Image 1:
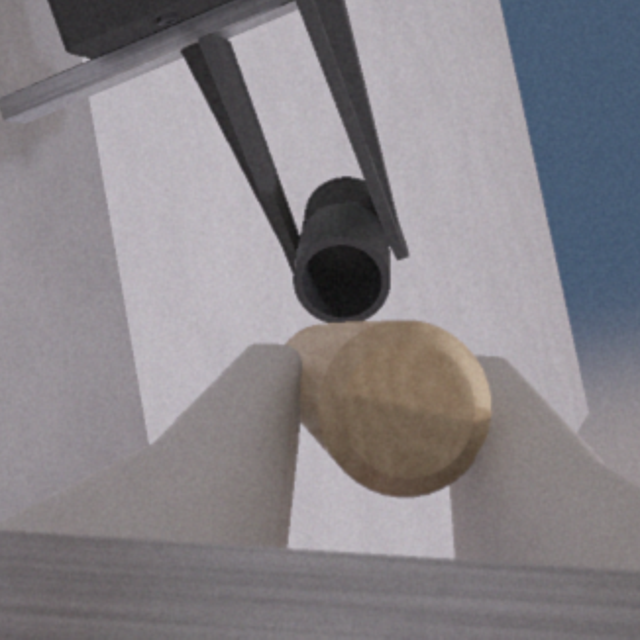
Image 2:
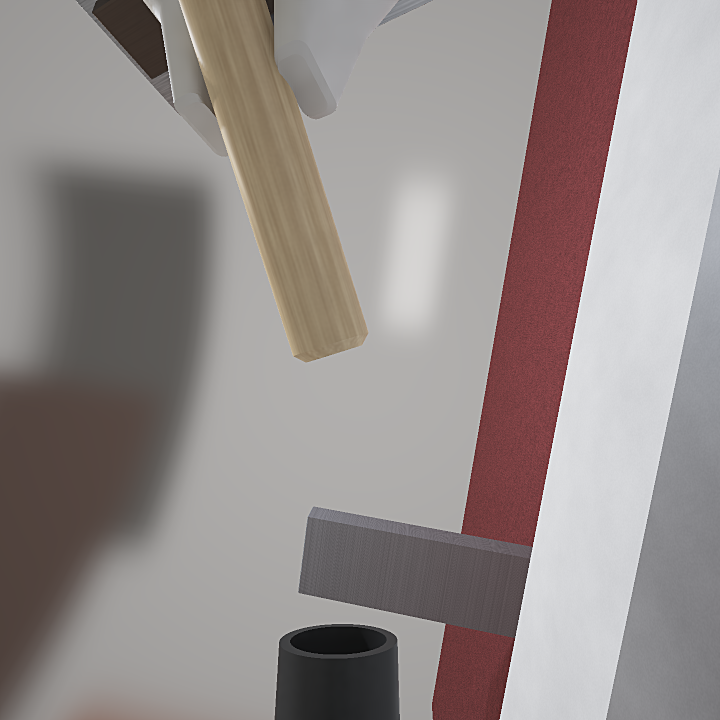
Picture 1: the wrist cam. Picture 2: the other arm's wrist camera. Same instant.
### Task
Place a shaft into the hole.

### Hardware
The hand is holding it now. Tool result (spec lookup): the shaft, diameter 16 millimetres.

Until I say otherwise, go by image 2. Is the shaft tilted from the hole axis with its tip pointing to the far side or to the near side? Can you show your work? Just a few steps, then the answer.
If it were straight, the shaft would be seen about 112° from end-on
It's seen about 90° from end-on
Its back end leans 112 - 90 = 22° to the near side, so its tip points to the far side
So: far side
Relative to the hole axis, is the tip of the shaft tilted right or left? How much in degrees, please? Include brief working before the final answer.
Tip at [334, 353]
50 mm back along its center line: [257, 112]
If it were straight, that would be at [338, 167]
The difference has a component of 71.8 px left
At about 4.52 px/mm, that's 71.8 / 4.52 = 15.9 mm
Its back end leans asin(15.9 / 50) = 19° that way, so its tip points right
So: right, 19 degrees
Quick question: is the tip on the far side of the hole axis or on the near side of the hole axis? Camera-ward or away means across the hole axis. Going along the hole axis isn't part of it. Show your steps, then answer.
Image 2: tip at [334, 353], hole at [338, 638]
Image 1: tip at [323, 373], hole at [341, 281]
Let g be the gap along the axis, d the offset away from image 2's camera, and s the offset to the right in image 2
s ≈ -1.9 mm
In image 2 it looks 48.0 mm out along the axis: 0.97 g + 0.24 d = 48.0
In image 1 it looks 15.1 mm out along the axis: 0.43 g + 0.8 d + 0.42 s = 15.1
Solving: g = 51.4 mm, d = -7.8 mm
So: near side
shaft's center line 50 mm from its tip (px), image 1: [365, 390]
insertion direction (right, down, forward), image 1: [0.05, -0.33, 0.94]
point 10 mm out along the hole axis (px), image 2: [339, 575]
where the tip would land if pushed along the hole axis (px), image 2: [327, 653]
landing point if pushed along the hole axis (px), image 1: [335, 247]
